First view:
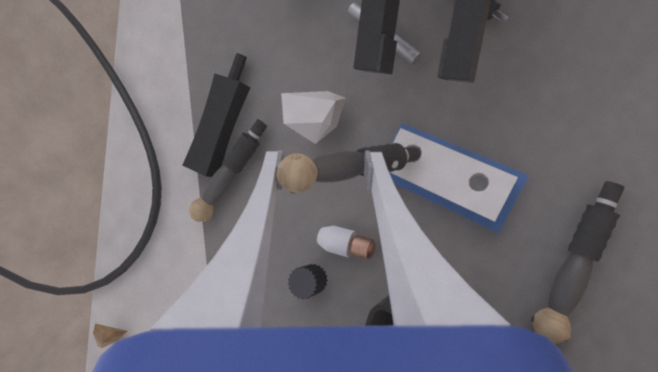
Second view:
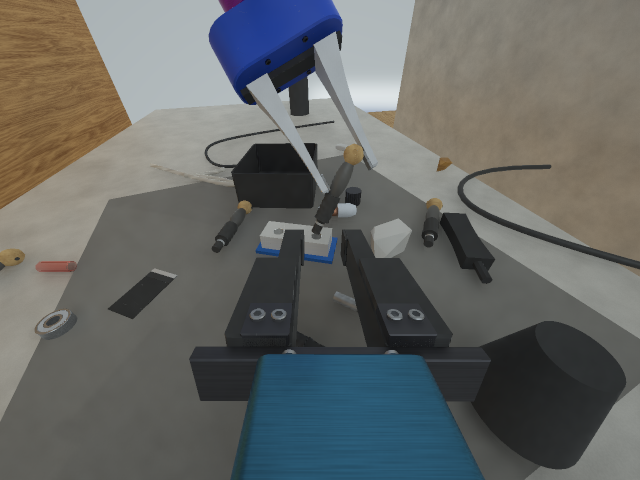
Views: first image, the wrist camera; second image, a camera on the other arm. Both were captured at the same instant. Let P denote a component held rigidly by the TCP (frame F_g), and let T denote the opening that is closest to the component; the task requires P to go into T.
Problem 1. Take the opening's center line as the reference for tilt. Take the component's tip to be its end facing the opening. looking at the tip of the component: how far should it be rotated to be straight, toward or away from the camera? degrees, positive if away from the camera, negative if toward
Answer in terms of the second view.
+21°

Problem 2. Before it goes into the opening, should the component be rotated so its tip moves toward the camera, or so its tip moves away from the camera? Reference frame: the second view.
It should be rotated so its tip moves away from the camera.

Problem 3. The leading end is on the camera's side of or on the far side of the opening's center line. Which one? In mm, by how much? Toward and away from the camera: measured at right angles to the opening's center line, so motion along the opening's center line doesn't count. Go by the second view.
0.6 mm to the far side

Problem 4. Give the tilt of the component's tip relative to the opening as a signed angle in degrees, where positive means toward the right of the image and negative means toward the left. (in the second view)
-26°

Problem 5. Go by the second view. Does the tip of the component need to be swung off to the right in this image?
Yes.

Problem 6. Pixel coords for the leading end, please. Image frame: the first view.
[413, 153]

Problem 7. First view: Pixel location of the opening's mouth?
[412, 153]

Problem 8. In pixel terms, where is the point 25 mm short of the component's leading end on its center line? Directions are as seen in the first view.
[382, 159]

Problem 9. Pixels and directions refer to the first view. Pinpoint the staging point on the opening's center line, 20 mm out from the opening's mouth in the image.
[406, 147]

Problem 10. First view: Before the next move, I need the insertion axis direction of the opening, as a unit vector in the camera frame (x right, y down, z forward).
[0.36, 0.07, 0.93]

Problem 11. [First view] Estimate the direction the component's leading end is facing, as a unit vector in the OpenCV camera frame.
[0.78, -0.16, 0.61]

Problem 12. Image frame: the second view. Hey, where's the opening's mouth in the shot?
[316, 236]

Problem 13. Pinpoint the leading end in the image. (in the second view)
[315, 232]

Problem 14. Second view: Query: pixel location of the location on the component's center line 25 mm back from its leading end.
[326, 209]

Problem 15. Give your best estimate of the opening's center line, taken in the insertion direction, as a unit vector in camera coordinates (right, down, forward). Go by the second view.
[0.03, 0.79, 0.62]

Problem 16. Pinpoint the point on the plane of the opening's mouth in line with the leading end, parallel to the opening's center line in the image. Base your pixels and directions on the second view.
[315, 235]

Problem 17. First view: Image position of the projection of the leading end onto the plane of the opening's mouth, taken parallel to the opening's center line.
[414, 154]
